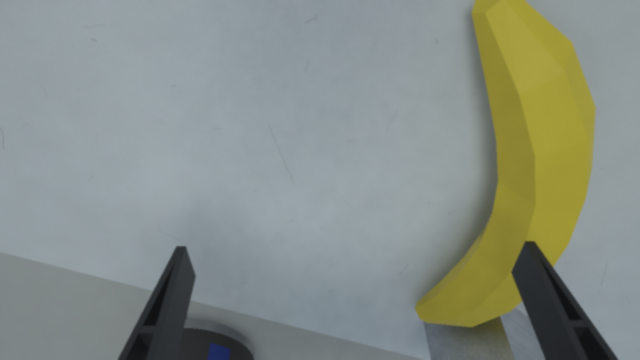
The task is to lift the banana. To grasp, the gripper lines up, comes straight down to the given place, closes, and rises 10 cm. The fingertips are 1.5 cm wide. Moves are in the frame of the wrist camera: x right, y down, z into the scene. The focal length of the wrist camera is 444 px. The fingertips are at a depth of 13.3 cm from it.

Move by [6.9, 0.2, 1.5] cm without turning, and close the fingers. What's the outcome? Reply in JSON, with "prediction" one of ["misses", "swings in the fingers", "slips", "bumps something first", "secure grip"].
{"prediction": "misses"}
